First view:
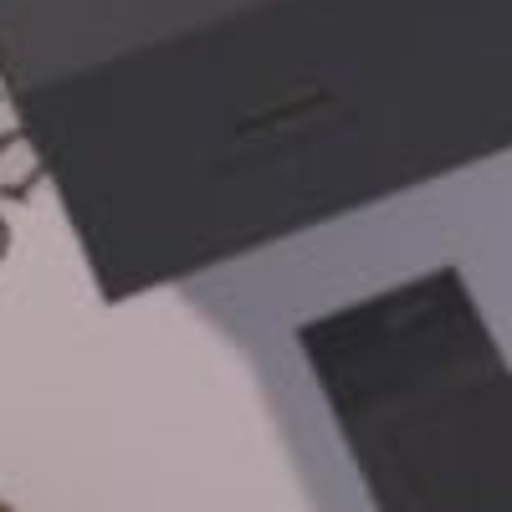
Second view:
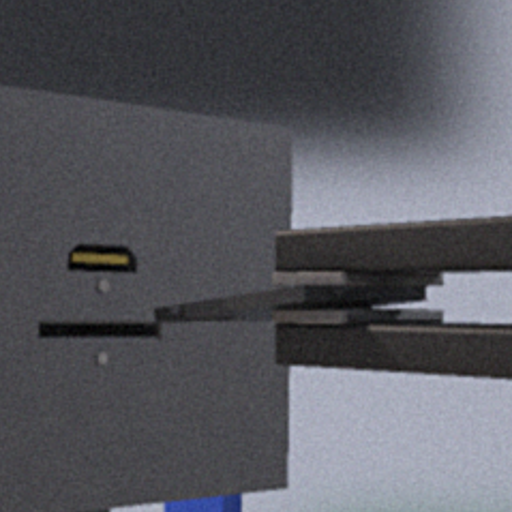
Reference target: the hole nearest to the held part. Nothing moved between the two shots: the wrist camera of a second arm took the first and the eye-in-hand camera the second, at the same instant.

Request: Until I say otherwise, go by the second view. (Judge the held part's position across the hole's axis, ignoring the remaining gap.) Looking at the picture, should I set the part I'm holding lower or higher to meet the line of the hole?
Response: lower
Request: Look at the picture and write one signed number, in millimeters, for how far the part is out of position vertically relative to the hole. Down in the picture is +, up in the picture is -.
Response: -3.1 mm
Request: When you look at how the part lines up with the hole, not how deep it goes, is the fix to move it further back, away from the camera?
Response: No
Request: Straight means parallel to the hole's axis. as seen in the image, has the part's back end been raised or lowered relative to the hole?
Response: it's been raised.
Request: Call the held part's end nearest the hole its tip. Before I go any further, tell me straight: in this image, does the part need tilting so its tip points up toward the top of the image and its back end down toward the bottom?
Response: Yes
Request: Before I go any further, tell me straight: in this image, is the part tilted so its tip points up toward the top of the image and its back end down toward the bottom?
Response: No
